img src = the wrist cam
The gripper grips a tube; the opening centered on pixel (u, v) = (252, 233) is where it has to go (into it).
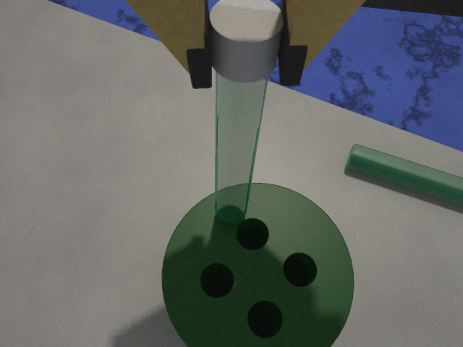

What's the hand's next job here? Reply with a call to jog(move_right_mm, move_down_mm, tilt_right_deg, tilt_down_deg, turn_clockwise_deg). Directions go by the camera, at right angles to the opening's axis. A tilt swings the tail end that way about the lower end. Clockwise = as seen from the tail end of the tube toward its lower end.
jog(9.7, 9.2, -3, 10, 0)
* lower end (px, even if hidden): (230, 209)
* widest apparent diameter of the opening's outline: 33 px
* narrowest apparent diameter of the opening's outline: 32 px
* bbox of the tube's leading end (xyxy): [216, 196, 245, 222]
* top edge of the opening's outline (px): (252, 218)
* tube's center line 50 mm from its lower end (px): (236, 143)
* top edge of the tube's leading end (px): (230, 196)
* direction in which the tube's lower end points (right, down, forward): [-0.04, 0.52, 0.85]
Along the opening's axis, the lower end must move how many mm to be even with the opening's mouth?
Can't tell exactly when looking along the axis: probably 0 to 20 mm. A look from the side would settle it.
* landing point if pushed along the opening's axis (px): (231, 214)
